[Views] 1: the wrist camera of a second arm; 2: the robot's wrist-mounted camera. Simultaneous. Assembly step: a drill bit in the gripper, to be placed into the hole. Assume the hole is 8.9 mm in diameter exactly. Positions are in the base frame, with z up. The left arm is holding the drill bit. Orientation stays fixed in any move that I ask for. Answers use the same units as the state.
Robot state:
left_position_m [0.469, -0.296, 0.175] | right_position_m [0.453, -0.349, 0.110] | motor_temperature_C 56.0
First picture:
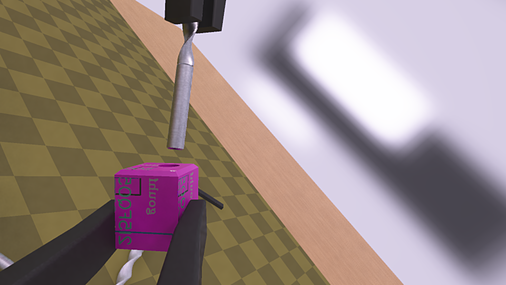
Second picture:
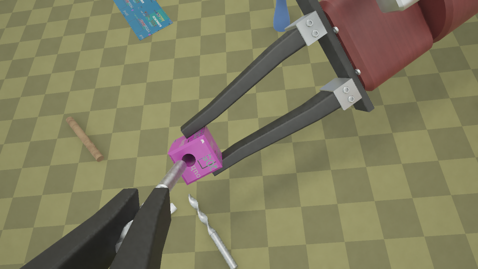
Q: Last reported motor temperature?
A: 56.0 C
